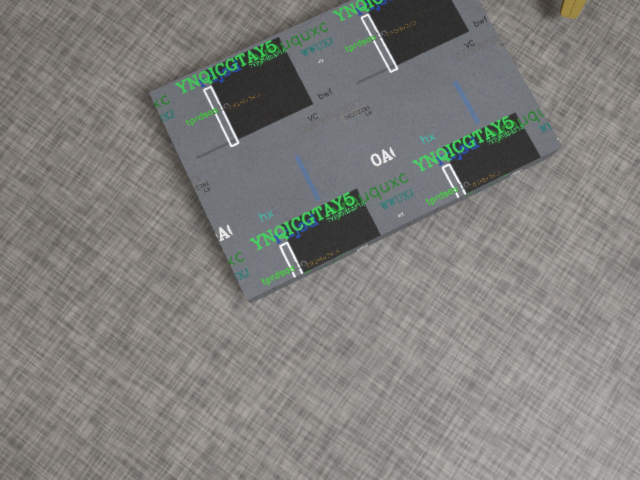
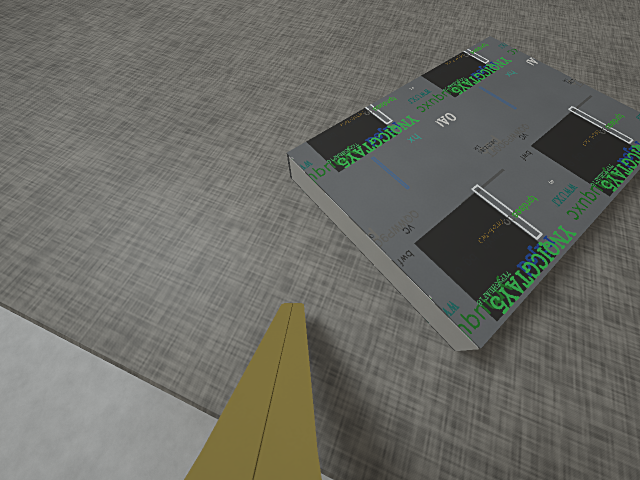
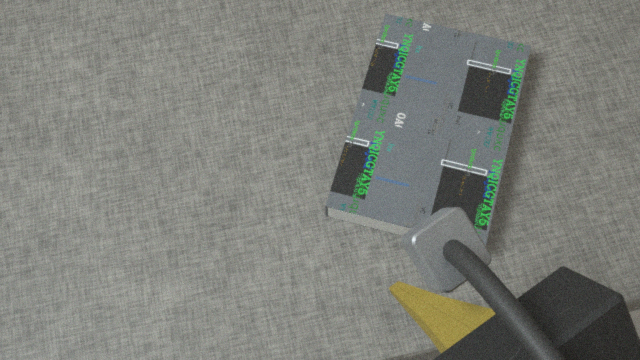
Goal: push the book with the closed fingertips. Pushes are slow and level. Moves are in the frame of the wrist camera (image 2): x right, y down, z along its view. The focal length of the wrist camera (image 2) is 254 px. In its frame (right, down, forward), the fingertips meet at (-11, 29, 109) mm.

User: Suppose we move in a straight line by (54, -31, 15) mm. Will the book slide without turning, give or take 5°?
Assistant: Yes

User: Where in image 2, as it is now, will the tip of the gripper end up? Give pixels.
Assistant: (406, 236)
